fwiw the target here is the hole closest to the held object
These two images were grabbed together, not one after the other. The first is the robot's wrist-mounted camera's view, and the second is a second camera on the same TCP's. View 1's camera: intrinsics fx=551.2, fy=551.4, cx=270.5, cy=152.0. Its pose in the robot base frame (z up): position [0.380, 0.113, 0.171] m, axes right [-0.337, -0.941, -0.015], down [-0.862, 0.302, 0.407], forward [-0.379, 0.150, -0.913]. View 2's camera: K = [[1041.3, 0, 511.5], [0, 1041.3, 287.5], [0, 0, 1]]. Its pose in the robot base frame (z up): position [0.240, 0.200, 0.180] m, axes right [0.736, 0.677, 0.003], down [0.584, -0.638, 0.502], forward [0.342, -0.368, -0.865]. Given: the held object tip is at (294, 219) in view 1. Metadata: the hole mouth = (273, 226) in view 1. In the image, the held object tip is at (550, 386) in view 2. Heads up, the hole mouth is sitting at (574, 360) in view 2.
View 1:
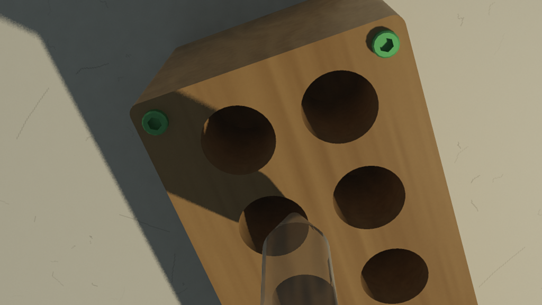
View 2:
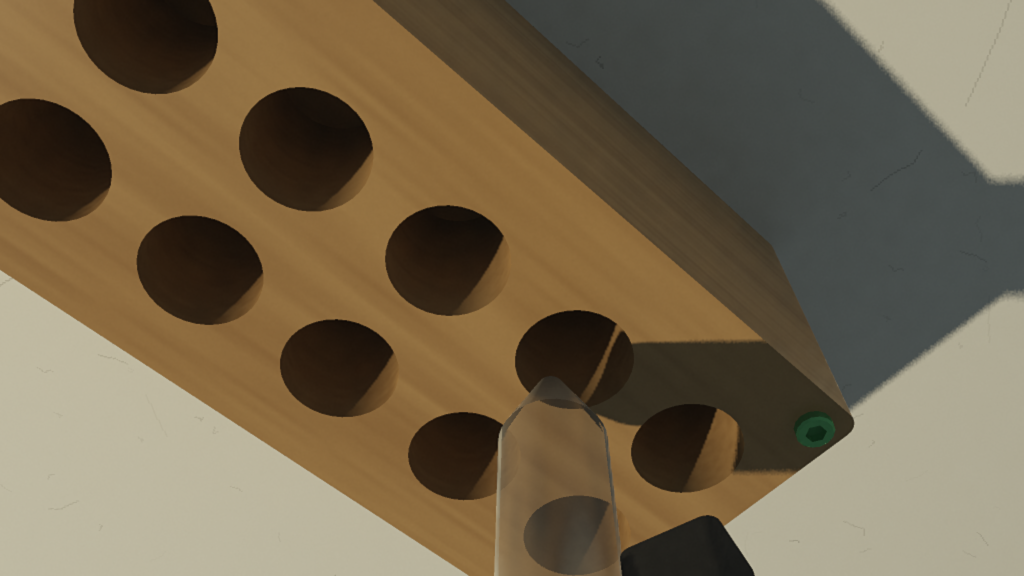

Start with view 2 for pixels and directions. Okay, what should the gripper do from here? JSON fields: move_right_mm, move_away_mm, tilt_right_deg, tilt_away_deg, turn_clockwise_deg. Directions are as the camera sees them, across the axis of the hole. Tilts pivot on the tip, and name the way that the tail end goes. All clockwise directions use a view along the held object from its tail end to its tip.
{"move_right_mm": 4.0, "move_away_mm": -4.4, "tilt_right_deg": 1, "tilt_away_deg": 1, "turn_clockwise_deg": 0}
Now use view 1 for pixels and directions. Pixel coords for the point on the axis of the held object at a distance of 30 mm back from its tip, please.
(298, 294)
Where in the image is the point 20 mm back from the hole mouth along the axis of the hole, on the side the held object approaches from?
(272, 273)
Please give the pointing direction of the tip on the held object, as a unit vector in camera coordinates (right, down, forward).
[0.01, -0.42, 0.91]
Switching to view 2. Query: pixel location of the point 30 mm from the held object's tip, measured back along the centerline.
(556, 517)
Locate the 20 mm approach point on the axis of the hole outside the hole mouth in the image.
(582, 442)
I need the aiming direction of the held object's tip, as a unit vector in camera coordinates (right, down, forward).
[0.01, -0.49, 0.87]
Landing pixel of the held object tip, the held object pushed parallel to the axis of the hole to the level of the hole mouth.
(550, 385)
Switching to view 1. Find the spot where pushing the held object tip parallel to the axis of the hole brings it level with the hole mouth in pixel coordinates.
(294, 218)
